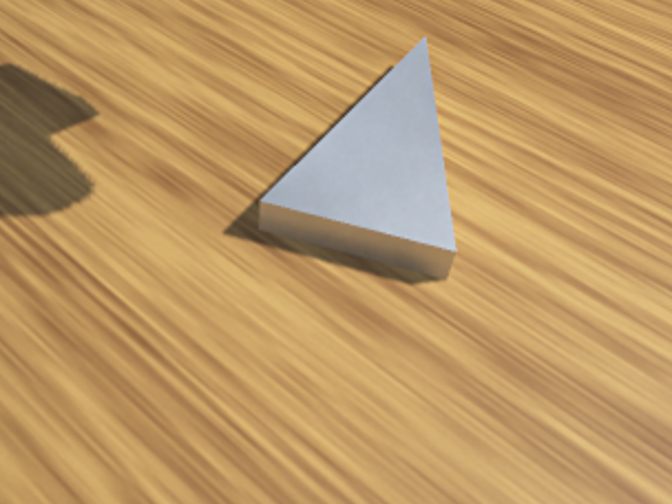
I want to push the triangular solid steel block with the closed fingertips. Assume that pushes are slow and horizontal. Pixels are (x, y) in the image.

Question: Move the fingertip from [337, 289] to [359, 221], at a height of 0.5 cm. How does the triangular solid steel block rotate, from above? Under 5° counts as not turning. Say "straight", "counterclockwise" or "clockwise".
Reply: straight

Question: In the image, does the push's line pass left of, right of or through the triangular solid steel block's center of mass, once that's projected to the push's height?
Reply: Through it
